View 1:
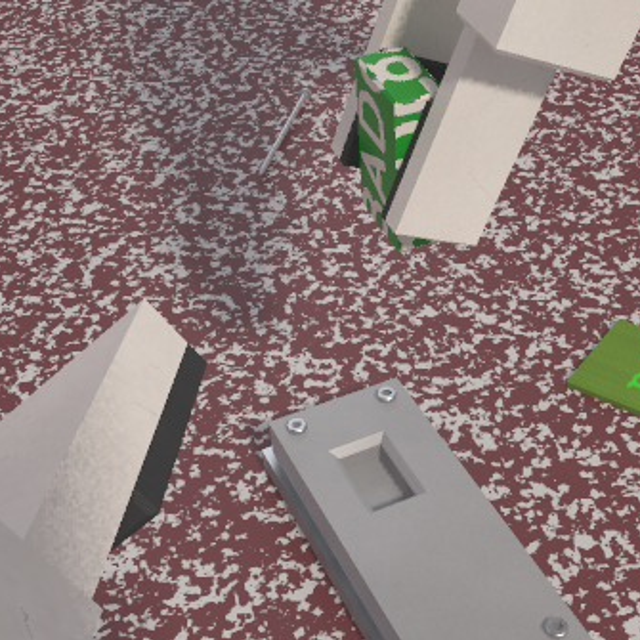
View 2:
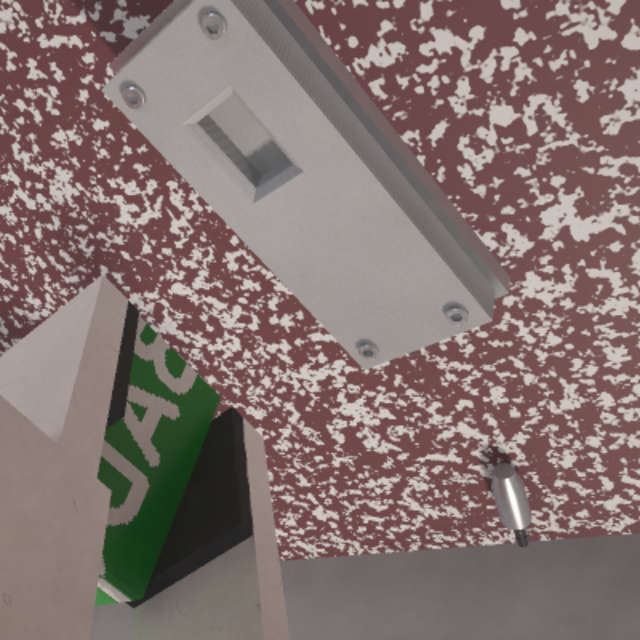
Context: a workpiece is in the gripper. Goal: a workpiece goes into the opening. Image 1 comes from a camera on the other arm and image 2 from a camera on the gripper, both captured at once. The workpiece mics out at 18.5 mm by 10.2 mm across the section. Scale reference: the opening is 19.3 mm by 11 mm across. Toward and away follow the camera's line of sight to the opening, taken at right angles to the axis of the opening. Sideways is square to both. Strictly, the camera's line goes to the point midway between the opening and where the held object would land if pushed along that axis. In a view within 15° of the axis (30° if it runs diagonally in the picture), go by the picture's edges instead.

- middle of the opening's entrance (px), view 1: (376, 471)
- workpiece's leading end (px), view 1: (403, 222)
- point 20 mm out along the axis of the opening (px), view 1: (372, 409)
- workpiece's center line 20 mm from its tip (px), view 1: (401, 133)
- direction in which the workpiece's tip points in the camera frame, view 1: [0.01, 0.68, 0.73]
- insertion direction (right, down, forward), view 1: [0.02, 0.69, 0.72]
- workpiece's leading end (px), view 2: (154, 362)
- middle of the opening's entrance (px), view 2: (242, 148)
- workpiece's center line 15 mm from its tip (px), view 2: (114, 445)
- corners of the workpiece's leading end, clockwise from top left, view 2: (92, 331), (133, 310), (216, 392), (173, 408)
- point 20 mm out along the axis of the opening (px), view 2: (213, 200)
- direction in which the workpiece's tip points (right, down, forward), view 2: [0.29, -0.68, 0.67]
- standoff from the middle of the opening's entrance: 68 mm
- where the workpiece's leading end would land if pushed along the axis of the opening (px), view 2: (275, 128)
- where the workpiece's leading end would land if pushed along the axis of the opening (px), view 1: (410, 460)
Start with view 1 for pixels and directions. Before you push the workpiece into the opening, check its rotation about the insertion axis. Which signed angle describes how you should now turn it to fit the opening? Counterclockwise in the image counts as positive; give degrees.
+3°
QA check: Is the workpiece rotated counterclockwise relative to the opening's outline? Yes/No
No
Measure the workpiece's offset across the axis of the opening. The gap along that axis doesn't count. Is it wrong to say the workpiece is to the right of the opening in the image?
No
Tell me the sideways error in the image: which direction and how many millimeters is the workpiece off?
Right, 8 mm
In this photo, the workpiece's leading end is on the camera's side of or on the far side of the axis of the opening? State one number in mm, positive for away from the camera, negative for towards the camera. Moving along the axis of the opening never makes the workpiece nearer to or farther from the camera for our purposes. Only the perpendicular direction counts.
3
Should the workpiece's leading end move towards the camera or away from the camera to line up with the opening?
towards
